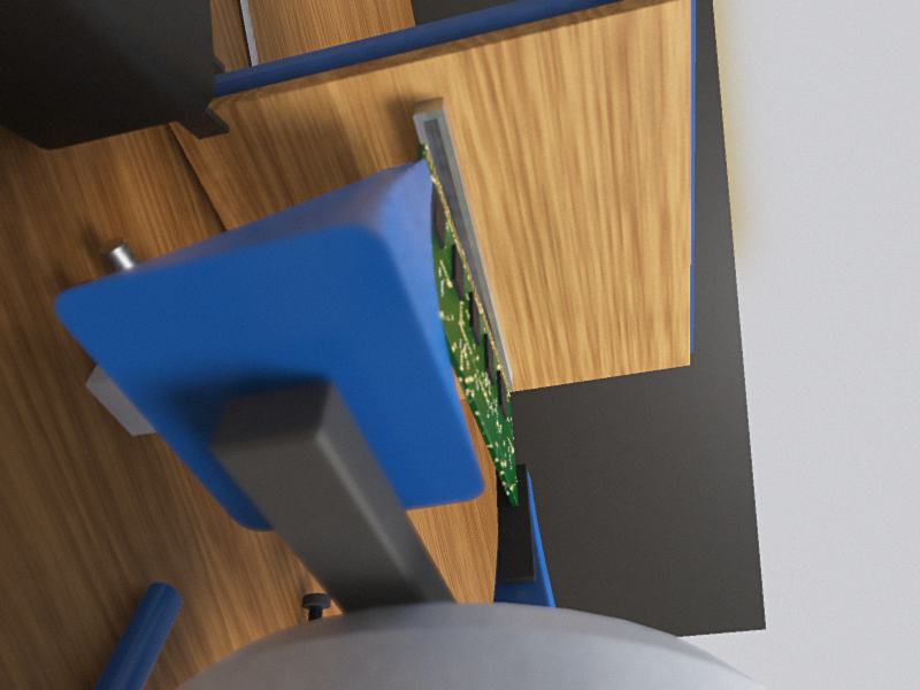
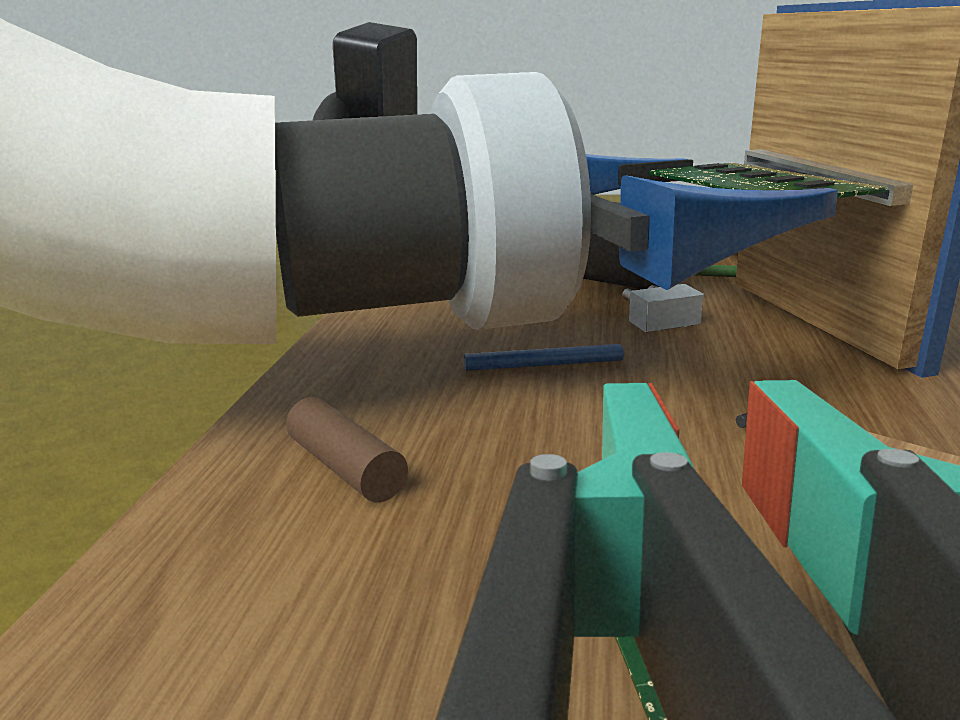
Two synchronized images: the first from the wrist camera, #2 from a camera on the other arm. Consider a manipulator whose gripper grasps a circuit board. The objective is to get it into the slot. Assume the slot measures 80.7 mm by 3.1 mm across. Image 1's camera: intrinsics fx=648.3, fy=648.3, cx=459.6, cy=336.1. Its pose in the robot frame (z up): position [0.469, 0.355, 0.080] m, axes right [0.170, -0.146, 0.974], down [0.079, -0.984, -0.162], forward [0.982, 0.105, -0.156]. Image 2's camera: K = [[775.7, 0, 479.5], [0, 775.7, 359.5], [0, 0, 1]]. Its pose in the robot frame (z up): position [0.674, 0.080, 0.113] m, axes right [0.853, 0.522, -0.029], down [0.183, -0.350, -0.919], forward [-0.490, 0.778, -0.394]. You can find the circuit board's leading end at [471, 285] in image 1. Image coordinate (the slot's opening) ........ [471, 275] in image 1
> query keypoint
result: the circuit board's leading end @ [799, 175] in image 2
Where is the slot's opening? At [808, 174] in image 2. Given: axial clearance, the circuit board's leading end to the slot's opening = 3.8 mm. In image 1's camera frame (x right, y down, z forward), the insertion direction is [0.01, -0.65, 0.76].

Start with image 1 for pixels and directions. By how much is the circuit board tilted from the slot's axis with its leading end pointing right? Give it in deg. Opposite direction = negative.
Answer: -1

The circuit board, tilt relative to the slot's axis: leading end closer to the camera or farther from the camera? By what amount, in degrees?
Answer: 5° closer

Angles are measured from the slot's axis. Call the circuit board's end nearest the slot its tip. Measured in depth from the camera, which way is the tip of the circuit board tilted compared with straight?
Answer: Toward the camera

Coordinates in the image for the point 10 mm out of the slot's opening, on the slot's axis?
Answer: [471, 299]

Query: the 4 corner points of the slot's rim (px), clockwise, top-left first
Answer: [423, 123], [437, 120], [506, 385], [495, 387]

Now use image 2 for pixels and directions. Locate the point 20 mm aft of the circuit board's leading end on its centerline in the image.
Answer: [754, 180]

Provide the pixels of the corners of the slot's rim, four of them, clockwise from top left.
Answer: [747, 155], [888, 189], [887, 199], [747, 162]

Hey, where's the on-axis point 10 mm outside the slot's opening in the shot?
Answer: [784, 176]

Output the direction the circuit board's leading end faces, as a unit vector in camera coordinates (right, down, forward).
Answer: [0.94, -0.16, 0.30]

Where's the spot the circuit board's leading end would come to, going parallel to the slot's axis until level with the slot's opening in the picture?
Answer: [809, 174]

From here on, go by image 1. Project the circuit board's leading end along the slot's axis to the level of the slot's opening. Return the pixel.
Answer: [471, 275]
